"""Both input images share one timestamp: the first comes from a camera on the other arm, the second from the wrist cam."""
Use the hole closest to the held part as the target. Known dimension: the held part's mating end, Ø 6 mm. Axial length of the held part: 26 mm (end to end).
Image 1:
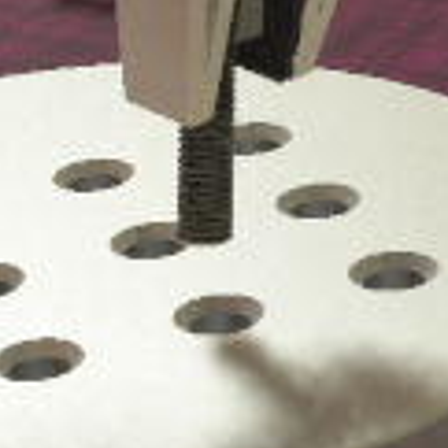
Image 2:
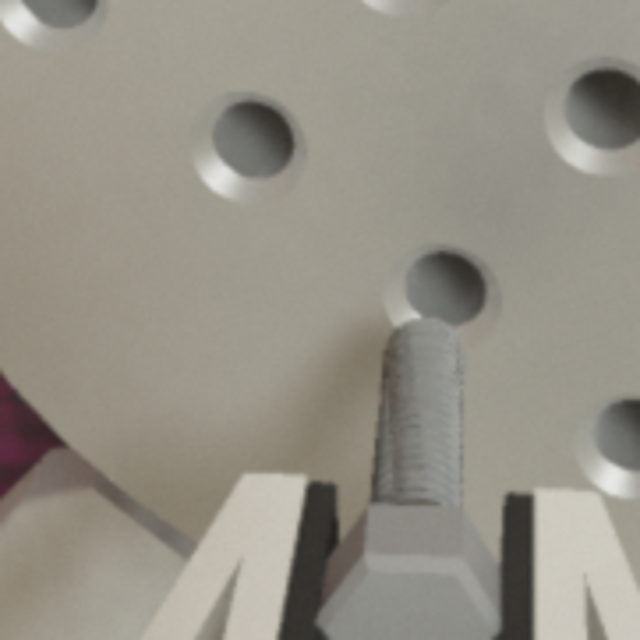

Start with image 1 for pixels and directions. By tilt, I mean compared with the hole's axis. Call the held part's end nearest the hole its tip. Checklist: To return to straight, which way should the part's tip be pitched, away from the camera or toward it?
The tip should be pitched 6° away from the camera.
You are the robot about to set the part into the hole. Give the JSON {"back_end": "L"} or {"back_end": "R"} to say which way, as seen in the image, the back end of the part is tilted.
{"back_end": "R"}
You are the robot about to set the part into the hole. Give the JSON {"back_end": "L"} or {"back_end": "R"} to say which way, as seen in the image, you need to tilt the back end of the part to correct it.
{"back_end": "L"}
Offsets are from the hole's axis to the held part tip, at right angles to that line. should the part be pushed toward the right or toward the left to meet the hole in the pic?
toward the right
